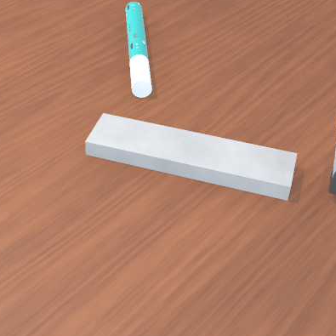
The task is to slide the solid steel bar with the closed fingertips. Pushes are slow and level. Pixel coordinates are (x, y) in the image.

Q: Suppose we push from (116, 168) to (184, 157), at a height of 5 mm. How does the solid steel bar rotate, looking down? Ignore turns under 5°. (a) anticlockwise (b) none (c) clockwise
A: c
